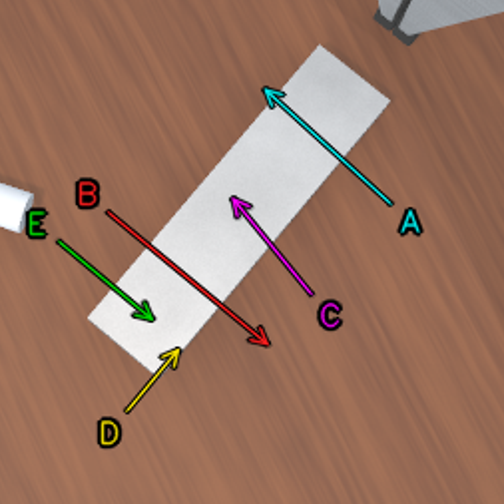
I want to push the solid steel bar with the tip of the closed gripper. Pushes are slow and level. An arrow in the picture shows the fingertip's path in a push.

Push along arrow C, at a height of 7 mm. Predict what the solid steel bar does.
It slides along with almost no turn.
